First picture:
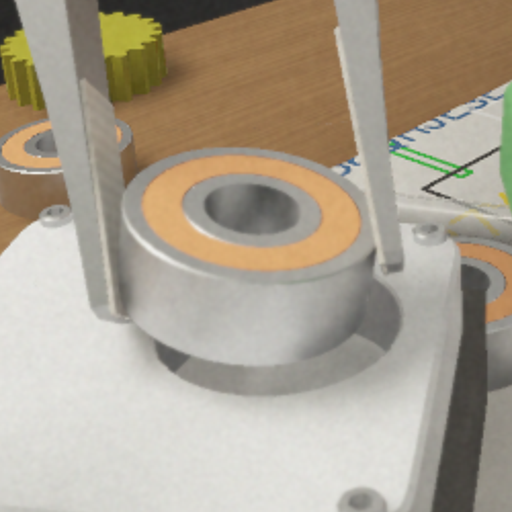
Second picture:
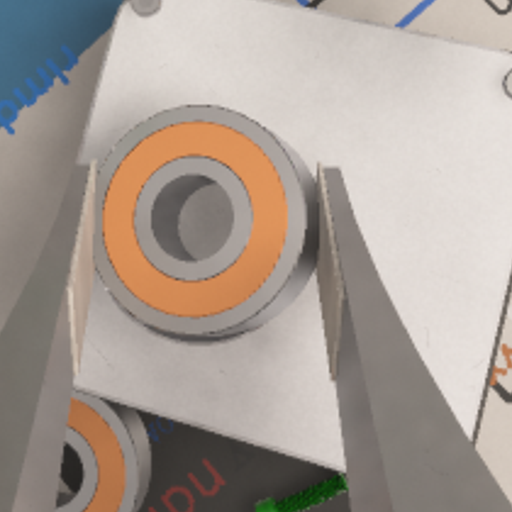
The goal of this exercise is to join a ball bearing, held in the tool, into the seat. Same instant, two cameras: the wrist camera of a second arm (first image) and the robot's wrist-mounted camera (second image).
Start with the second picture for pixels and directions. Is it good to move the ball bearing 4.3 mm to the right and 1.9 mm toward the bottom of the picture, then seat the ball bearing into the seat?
Not yet. That move goes the wrong way. Tilt the ball bearing's rear end 11 deg to the right and 4 deg toward the bottom of the picture, pivoting on its leading end. Move the ball bearing 4.3 mm to the left and 1.9 mm toward the bottom of the picture. Then push it straight in.
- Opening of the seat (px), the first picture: (276, 318)
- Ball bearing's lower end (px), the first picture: (243, 285)
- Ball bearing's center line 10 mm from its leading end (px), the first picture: (250, 226)
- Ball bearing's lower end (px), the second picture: (217, 224)
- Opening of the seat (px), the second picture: (197, 236)
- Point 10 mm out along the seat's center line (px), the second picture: (189, 236)
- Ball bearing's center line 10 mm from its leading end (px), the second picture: (197, 219)
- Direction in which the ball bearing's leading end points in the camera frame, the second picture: [0.37, 0.17, 0.91]
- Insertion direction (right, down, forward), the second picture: [0.19, 0.12, 0.98]
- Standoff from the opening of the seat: 7.3 mm
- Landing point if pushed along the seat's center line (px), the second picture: (221, 225)
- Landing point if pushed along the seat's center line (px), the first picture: (247, 327)
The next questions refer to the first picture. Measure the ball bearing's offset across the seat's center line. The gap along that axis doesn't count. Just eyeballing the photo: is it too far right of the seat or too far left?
It's too far left.
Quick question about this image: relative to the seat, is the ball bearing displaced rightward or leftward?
It's displaced leftward.
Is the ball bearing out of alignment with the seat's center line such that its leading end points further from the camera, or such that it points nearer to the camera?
Further
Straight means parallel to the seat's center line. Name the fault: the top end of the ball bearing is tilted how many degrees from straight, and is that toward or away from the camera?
4 degrees toward the camera
